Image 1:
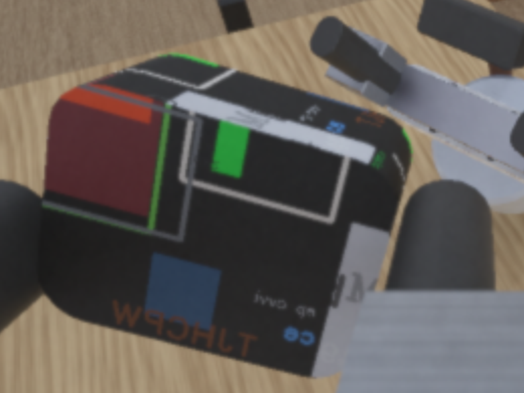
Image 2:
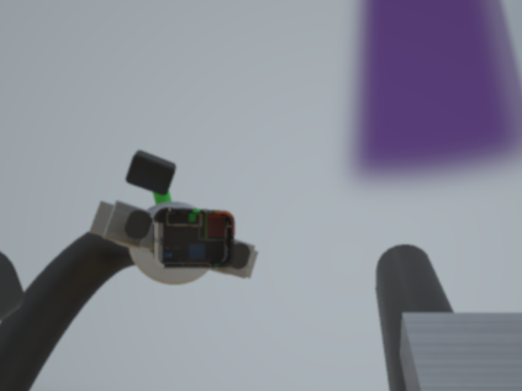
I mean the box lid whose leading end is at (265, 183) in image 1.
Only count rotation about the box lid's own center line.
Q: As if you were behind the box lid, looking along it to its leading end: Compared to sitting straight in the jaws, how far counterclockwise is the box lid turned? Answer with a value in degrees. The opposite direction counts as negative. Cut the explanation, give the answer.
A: -17
